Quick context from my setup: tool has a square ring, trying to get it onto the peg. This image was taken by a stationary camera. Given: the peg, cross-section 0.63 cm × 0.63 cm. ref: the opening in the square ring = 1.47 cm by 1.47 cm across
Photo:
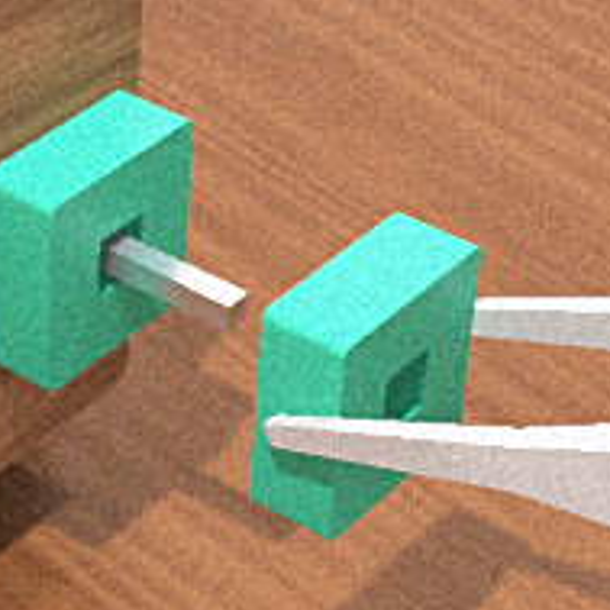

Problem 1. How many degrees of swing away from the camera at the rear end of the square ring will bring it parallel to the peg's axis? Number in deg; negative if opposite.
0
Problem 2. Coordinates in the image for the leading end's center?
(324,355)
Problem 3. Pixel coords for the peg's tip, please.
(237,312)
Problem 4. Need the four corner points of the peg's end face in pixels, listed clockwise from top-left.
(228,306), (247,292), (245,318), (227,331)
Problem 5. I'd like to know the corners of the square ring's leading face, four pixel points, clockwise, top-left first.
(261,311), (400,207), (381,394), (247,503)
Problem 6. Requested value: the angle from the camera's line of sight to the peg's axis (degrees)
63
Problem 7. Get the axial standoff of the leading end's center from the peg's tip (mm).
22.5
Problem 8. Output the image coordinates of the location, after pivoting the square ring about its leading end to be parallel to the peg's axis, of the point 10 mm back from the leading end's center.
(366,375)
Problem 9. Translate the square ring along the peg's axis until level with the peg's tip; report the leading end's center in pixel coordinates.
(232,310)
